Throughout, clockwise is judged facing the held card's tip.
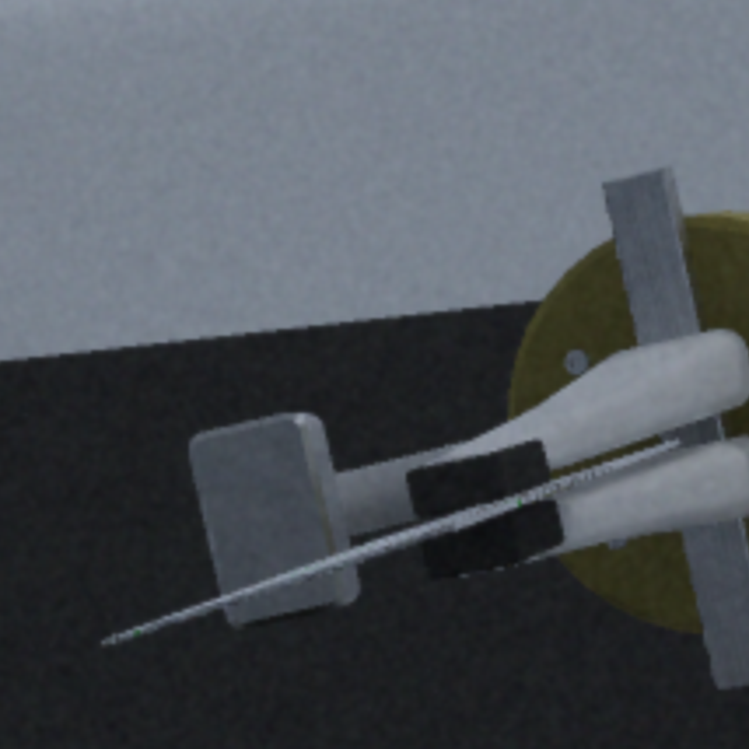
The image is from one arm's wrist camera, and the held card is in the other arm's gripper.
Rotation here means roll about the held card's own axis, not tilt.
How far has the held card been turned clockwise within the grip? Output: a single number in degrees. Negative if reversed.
-6
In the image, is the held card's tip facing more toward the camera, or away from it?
toward
